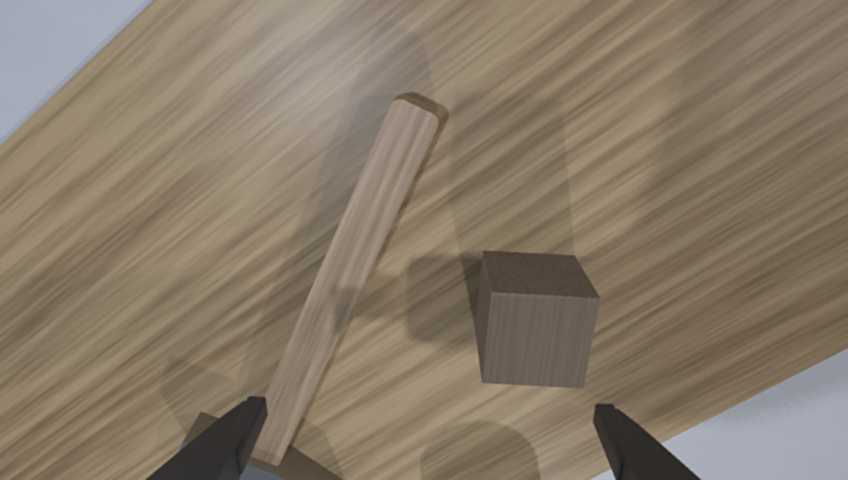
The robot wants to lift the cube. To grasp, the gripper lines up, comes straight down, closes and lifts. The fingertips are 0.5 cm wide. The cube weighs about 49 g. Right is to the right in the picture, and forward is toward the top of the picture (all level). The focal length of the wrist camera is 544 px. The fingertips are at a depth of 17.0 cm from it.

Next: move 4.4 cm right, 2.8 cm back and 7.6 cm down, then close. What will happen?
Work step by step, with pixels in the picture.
Open fingertips: (415, 349) and (637, 354)
Their height above the table: 2.2 cm
Way in: clear.
The fingers overlap it by 2.2 cm from their tips.
Width at the pads: 4.2 cm
Once gripped, the pads press on it head-on.
Weight: about 49 g
Center of mass: (530, 316), 2.1 cm horizontally from the middle of where it's gripped
The pads can hold that.
Answer: It's held firmly, and lifts cleanly.
